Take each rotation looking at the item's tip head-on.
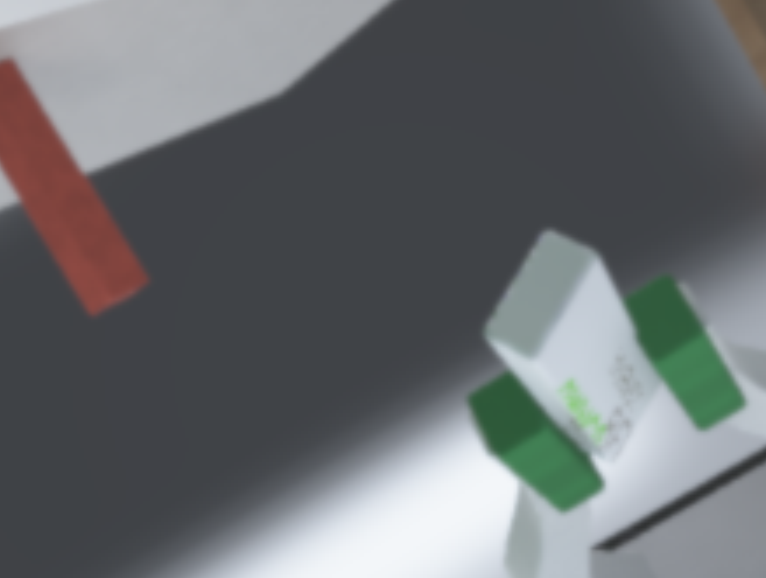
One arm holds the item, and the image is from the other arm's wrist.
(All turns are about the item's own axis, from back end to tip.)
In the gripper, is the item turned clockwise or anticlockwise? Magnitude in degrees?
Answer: 31° anticlockwise
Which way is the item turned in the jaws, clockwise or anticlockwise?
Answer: Anticlockwise
